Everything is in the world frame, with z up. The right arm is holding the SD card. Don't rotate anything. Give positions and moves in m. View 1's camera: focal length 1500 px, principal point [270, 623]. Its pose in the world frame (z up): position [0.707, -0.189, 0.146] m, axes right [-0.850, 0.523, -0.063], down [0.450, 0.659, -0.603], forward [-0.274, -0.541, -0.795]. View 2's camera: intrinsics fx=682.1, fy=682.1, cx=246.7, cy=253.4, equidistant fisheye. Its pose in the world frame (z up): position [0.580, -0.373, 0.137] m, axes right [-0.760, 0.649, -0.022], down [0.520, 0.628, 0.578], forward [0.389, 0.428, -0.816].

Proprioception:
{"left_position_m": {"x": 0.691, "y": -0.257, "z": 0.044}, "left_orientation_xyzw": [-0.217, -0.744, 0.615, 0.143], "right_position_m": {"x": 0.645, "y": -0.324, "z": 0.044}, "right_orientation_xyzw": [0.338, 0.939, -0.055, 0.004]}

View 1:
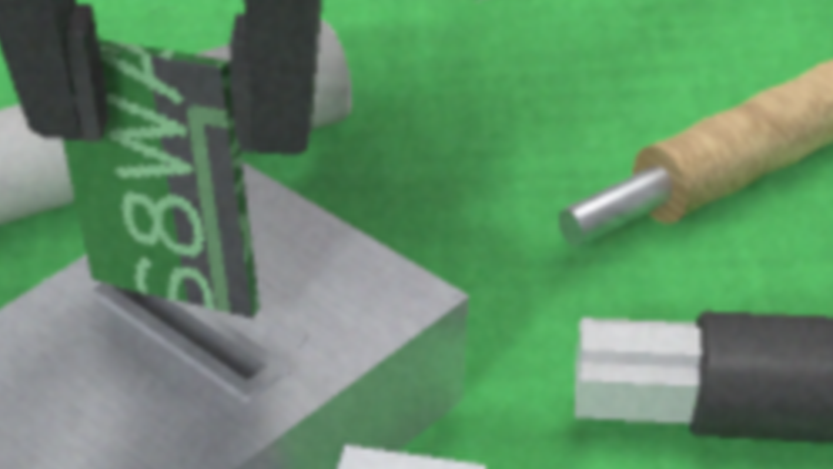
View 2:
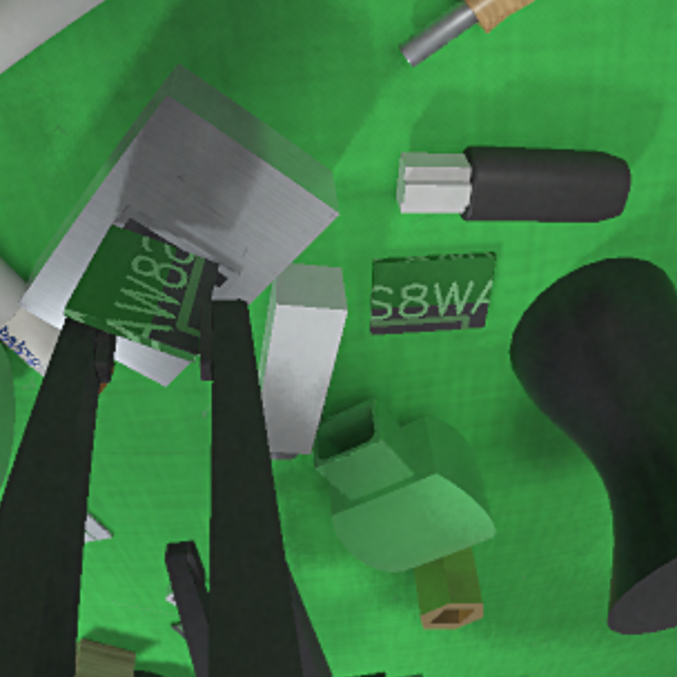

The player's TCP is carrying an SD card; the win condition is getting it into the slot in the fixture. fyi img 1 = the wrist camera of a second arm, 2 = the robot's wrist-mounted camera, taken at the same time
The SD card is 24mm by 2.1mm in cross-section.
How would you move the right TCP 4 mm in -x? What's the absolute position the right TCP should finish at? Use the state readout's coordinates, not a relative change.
{"x": 0.641, "y": -0.324, "z": 0.044}
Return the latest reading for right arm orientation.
[0.338, 0.939, -0.055, 0.004]
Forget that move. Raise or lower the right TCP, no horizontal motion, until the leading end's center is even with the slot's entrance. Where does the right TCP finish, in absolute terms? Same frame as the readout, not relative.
{"x": 0.645, "y": -0.324, "z": 0.042}
